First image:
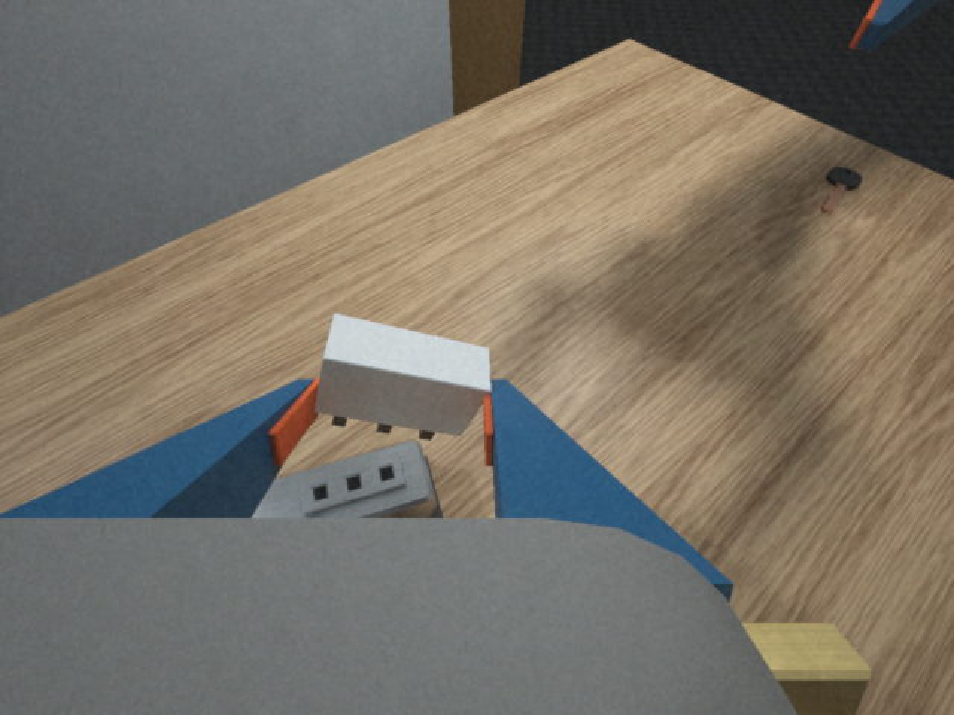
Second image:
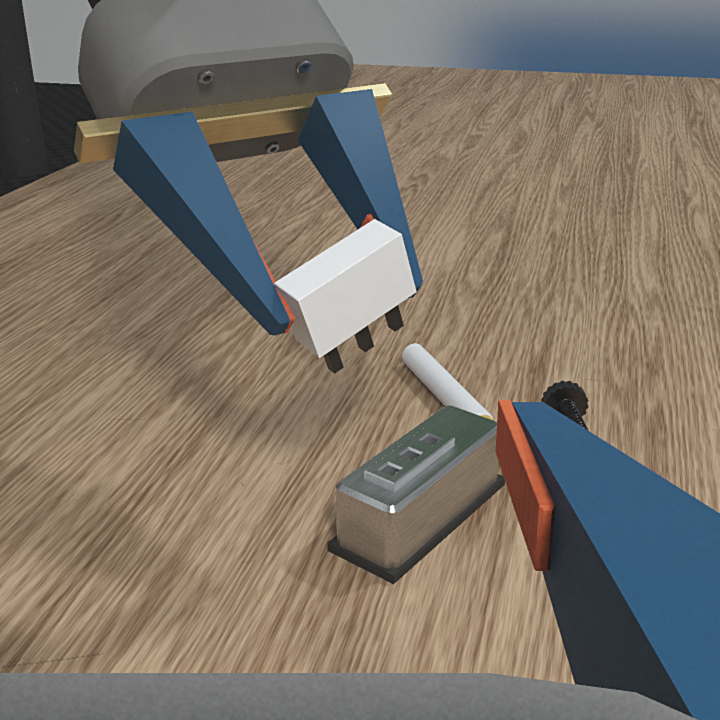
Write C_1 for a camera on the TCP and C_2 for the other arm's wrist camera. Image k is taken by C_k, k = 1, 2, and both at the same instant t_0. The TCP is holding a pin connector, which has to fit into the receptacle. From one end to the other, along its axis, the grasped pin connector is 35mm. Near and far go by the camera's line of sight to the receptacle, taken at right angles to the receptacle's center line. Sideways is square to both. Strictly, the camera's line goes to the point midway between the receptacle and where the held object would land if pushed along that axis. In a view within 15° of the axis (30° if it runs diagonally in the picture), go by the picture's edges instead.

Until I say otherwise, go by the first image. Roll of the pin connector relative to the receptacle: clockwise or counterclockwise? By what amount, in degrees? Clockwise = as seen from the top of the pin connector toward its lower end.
clockwise, 17°
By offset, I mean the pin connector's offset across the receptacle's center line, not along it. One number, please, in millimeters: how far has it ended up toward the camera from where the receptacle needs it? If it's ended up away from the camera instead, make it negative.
+9.9 mm
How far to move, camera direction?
9.9 mm away from the camera.
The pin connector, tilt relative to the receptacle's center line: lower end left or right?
left
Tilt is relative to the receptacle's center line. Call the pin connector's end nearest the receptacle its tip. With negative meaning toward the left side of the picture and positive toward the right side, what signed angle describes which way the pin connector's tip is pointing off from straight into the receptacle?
-20°
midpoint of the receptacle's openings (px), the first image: x=353, y=482
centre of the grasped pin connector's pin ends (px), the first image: x=383, y=427
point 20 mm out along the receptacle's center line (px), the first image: x=339, y=461
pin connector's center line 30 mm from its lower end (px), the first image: x=408, y=365
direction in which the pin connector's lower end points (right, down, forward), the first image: [-0.34, 0.59, 0.73]
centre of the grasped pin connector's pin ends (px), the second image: x=366, y=346
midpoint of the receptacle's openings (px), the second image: x=410, y=453
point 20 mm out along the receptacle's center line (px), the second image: x=412, y=402
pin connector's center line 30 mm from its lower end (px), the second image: x=342, y=271
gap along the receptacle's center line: 45.7 mm
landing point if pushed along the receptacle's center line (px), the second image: x=366, y=470
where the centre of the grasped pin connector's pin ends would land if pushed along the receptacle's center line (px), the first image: x=404, y=482
